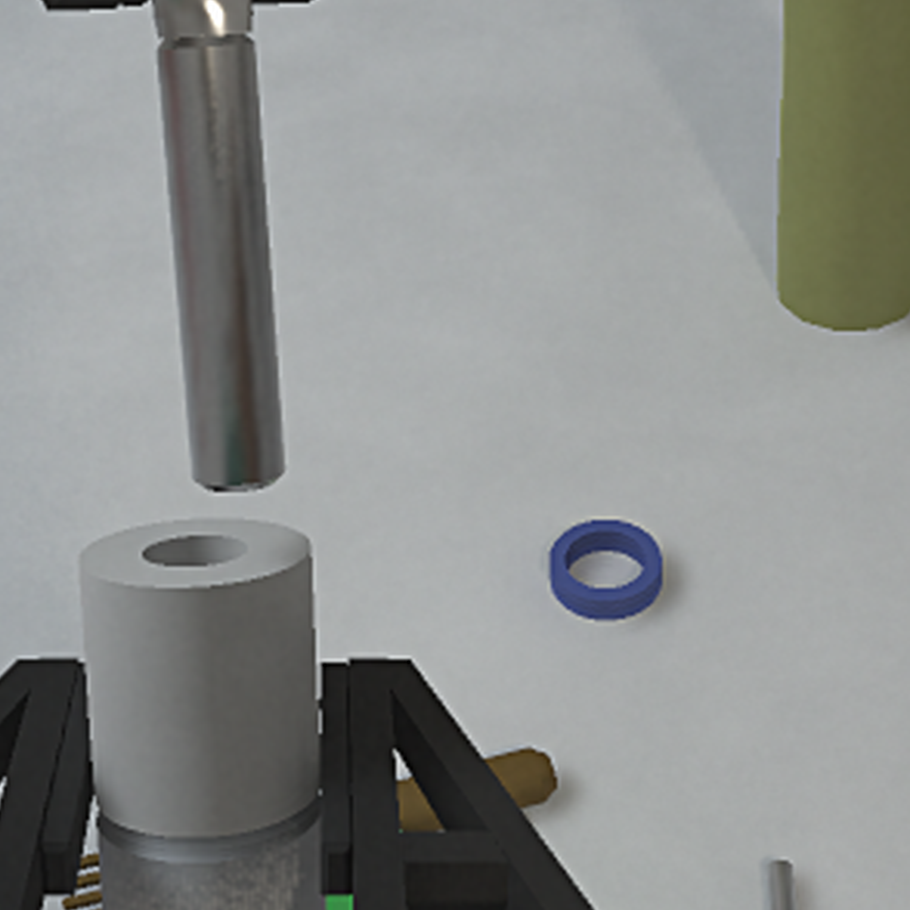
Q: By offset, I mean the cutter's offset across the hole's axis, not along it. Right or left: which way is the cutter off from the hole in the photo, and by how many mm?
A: Right, 3 mm
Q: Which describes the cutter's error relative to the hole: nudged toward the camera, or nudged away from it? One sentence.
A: It's nudged toward the camera.
